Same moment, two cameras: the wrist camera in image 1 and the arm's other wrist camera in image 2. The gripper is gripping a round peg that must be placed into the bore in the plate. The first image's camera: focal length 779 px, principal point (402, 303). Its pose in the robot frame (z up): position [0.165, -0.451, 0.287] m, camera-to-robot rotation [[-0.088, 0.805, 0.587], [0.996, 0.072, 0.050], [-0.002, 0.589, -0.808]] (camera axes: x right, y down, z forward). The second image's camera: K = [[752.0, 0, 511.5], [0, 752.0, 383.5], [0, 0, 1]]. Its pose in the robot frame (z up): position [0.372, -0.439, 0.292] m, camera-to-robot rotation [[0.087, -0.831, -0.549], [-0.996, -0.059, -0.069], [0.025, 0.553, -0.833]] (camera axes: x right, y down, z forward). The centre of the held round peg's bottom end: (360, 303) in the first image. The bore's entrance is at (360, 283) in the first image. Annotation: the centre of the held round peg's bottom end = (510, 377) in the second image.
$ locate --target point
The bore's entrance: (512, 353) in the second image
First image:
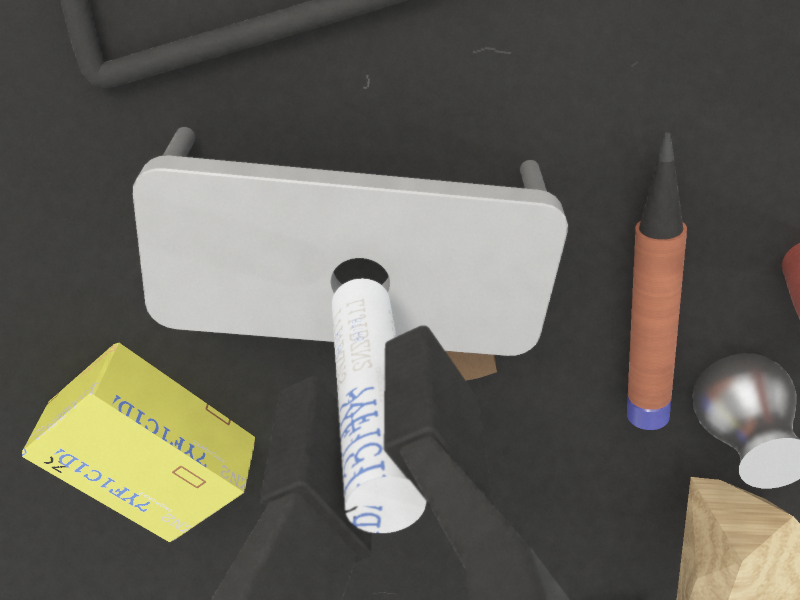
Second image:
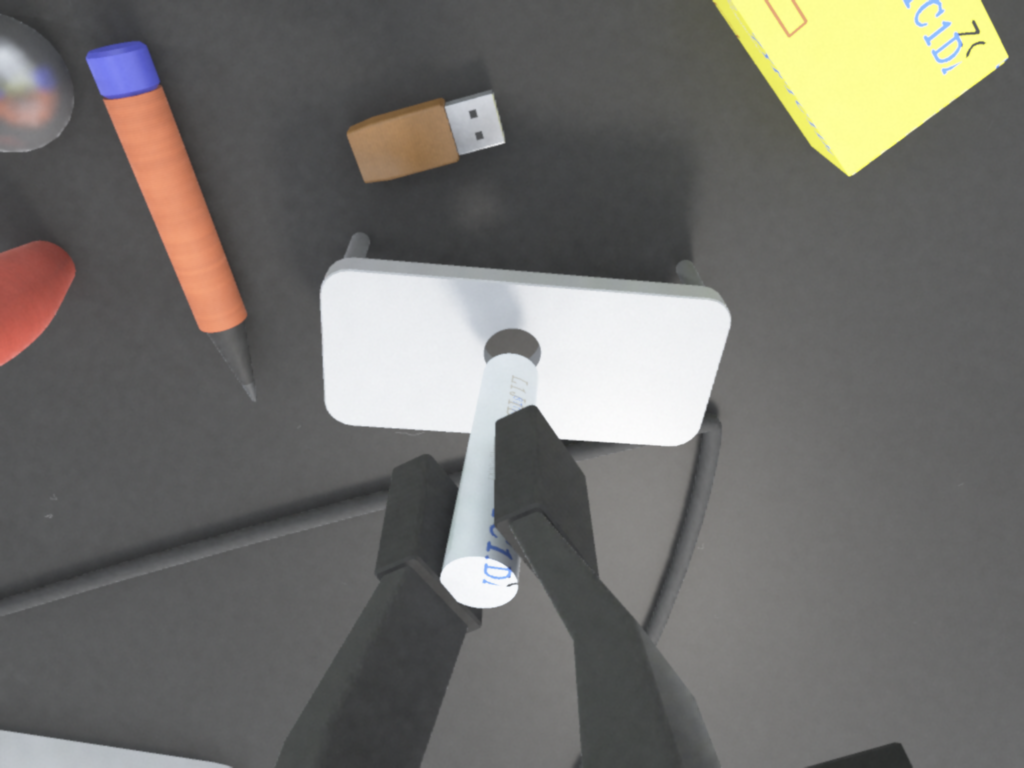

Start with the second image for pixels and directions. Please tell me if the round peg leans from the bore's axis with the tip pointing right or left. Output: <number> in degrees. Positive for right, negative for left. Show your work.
Tip at (510, 377)
50 mm back along its center line: (487, 530)
If it were straight, that would be at (517, 522)
The difference has a component of 30.7 px left
At about 5.32 px/mm, that's 30.7 / 5.32 = 5.8 mm
Its back end leans asin(5.8 / 50) = 7° that way, so its tip points right
Answer: 7

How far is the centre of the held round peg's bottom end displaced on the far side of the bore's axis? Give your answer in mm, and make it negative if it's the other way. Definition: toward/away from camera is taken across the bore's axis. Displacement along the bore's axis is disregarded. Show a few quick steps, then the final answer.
The second image: tip at (510, 377), bore at (512, 353)
The first image: tip at (360, 303), bore at (360, 283)
Let g be the gap along the axis, d the offset away from the second image's camera, and s the offset to the right in the second image
s ≈ -0.6 mm
In the second image it looks 5.6 mm out along the axis: 0.52 g + 0.85 d = 5.6
In the first image it looks 4.8 mm out along the axis: 0.57 g - 0.81 d + 0.11 s = 4.8
Solving: g = 9.6 mm, d = 0.7 mm
Answer: 0.7

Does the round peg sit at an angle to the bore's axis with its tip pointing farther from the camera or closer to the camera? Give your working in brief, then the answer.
If it were straight, the round peg would be seen about 33° from end-on
It's seen about 36° from end-on
Its back end leans 36 - 33 = 3° farther from the camera, so its tip points closer to the camera
Answer: closer
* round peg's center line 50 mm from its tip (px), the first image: (379, 453)
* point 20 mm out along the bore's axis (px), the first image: (356, 333)
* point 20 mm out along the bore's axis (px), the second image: (514, 398)
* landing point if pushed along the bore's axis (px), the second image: (510, 356)
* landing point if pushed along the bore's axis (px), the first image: (362, 280)

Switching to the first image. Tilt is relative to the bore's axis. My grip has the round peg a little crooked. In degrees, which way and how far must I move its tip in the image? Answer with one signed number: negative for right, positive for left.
-6°
